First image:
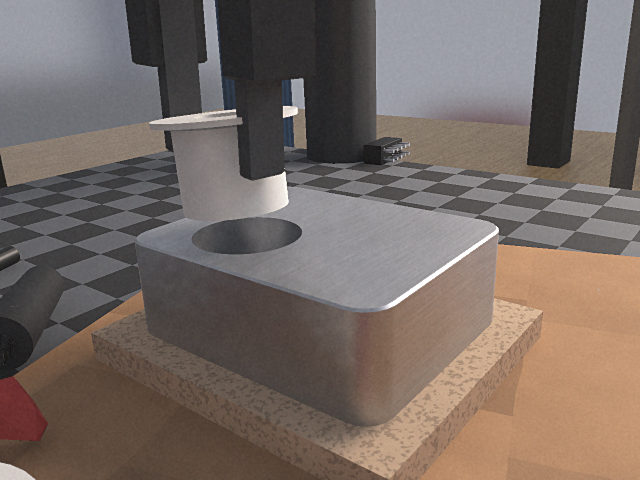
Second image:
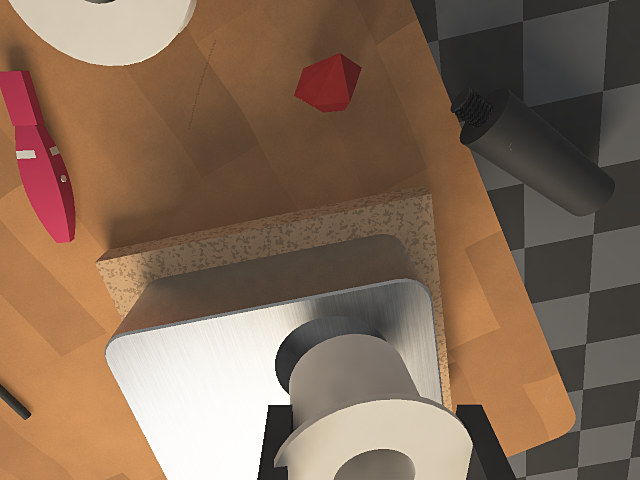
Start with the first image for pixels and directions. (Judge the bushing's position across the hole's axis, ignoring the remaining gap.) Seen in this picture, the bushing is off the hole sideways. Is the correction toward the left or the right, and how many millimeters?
Toward the right, 3.1 mm
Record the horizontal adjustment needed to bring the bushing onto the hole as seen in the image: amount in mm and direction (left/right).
3.1 mm right
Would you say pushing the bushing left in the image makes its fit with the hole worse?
Yes
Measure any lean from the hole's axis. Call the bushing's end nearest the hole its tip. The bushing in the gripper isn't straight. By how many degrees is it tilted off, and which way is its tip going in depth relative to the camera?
5°, tip toward the camera
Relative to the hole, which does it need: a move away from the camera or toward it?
toward
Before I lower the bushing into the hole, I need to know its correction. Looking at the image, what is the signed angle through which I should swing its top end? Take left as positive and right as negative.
-3°
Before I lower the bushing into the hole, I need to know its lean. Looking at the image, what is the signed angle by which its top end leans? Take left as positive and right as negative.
3°
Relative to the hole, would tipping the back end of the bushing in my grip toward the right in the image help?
Yes
